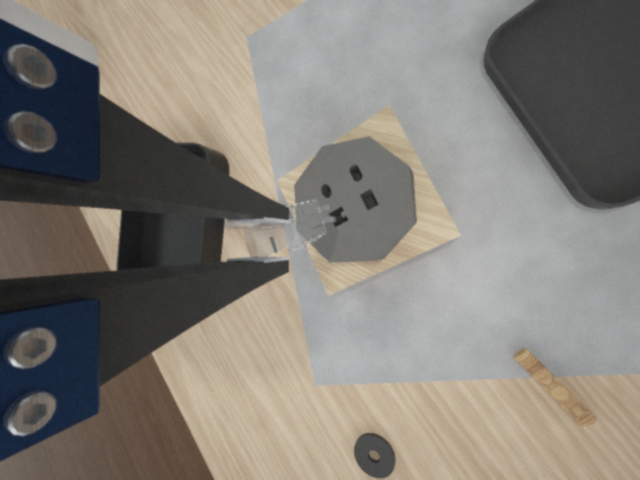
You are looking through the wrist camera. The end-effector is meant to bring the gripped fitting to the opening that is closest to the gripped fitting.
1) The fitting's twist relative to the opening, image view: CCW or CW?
CW

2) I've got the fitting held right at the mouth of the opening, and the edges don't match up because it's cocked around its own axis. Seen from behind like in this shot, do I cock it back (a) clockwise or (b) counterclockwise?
b

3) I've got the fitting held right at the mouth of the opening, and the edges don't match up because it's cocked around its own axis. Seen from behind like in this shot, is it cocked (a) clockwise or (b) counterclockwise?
a

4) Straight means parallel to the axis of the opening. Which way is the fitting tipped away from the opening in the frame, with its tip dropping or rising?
rising

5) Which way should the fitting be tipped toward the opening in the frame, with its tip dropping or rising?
dropping

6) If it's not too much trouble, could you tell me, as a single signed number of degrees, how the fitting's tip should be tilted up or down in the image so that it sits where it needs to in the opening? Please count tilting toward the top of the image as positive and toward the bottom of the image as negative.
-11°

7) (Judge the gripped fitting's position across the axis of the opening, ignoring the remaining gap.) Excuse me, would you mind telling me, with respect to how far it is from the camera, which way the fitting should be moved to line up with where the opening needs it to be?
Farther from the camera

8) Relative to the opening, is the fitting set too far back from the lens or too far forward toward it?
Too far forward toward the lens, 1.7 mm.

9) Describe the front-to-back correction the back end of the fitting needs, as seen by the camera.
Leaning away from the camera

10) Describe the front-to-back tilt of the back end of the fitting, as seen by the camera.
Leaning toward the camera

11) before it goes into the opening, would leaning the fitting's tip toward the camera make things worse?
no

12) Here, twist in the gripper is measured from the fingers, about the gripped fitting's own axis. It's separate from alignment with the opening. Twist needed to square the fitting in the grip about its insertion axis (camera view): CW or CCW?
CW

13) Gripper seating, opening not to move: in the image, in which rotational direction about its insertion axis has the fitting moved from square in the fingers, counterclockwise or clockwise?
Counterclockwise
